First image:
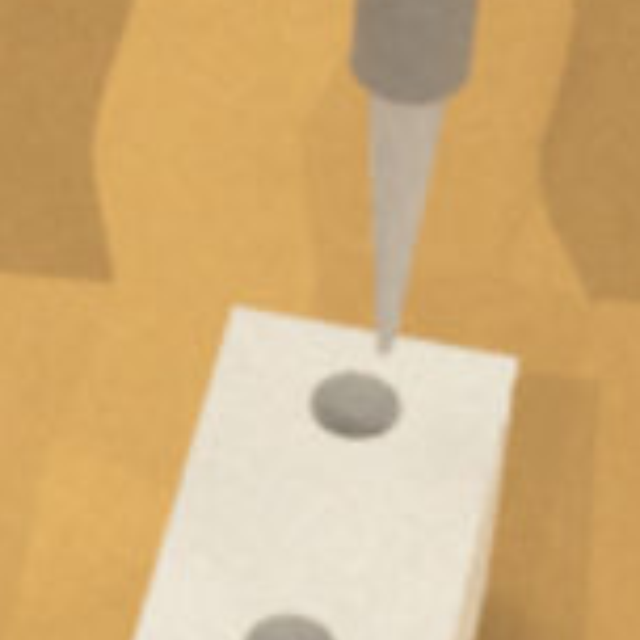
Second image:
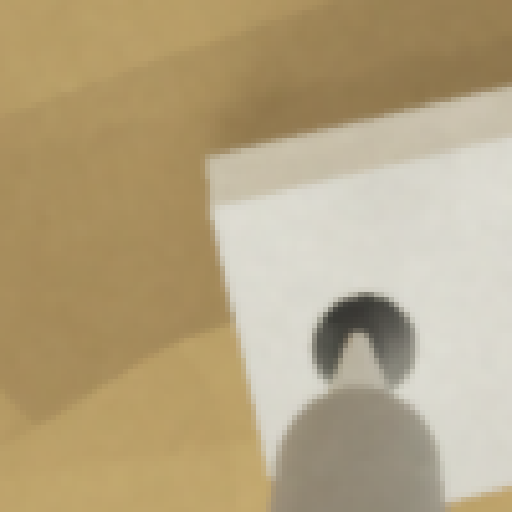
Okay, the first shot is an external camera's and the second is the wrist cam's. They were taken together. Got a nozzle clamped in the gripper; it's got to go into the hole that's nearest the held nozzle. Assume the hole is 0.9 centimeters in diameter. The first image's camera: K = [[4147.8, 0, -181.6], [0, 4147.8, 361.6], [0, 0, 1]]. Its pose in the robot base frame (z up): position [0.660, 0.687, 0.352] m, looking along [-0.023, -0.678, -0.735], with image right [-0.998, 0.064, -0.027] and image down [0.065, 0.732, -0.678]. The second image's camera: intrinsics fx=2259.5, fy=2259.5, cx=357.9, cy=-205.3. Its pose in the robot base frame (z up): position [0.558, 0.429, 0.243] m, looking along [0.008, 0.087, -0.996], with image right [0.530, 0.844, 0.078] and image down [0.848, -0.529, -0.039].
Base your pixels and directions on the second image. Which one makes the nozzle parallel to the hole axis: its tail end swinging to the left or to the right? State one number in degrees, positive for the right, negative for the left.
4
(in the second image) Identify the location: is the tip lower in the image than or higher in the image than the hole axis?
higher
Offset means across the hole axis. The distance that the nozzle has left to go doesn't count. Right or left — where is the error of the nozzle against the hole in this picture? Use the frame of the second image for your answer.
Left
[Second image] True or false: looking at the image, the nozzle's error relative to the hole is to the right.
False
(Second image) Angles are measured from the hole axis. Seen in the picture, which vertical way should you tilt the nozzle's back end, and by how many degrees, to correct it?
Up, 2°
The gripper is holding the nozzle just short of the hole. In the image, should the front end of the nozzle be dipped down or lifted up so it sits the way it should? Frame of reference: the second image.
down
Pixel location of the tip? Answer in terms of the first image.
[384, 350]
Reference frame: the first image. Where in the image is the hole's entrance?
[355, 405]
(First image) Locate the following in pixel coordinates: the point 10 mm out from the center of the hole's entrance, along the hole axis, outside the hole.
[362, 334]
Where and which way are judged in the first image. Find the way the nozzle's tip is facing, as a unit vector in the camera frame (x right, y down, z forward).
[0.02, 0.74, 0.67]
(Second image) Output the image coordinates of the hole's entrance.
[364, 346]
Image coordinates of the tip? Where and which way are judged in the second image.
[358, 341]
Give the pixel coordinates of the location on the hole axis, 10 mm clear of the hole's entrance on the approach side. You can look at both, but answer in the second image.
[374, 372]
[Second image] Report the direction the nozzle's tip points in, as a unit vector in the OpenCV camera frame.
[0.00, 0.00, 1.00]
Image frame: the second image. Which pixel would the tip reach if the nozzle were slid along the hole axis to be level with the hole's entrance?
[351, 322]
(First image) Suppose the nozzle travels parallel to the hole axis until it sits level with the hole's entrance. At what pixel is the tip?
[378, 404]
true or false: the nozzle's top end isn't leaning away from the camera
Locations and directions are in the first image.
false
